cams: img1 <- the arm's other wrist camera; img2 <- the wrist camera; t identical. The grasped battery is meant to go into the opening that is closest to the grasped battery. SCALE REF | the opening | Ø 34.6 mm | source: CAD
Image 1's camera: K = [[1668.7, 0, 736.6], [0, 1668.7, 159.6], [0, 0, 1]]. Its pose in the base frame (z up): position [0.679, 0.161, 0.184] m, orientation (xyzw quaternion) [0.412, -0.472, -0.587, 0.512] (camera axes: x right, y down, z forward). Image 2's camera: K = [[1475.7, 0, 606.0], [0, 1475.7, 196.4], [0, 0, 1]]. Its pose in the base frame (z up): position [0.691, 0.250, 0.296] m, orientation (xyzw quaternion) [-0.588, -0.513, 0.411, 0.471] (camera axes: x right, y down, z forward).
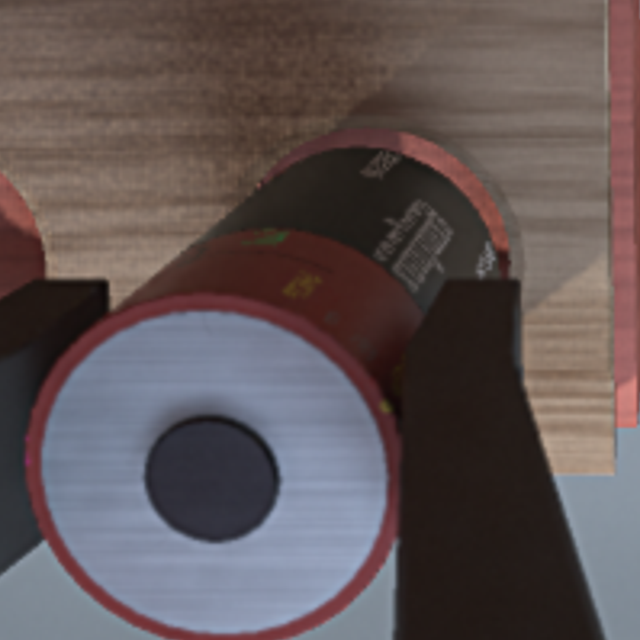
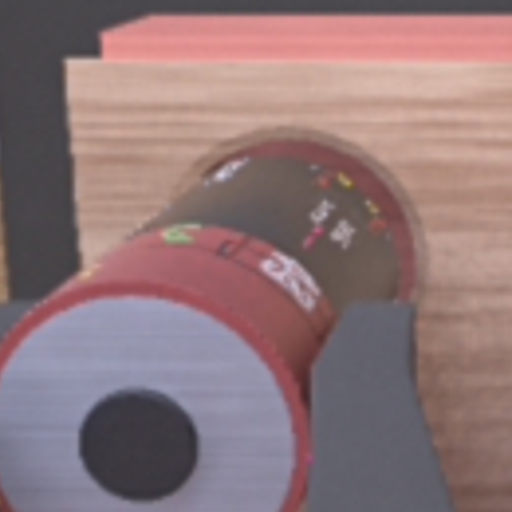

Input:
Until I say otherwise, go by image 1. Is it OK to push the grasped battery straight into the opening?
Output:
Yes. It's lined up and straight, so guide it straight in.
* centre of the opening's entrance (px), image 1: [371, 264]
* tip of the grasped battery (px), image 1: [365, 277]
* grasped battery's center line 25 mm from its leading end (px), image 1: [315, 343]
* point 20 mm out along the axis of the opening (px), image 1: [334, 312]
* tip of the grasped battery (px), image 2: [279, 272]
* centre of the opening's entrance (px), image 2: [292, 260]
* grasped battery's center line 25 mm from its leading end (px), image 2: [233, 328]
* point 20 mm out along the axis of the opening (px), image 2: [259, 301]
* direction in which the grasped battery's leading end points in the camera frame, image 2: [0.00, -0.22, 0.98]
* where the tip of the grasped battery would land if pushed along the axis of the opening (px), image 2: [288, 260]
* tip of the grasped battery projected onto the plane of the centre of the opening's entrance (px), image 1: [375, 264]
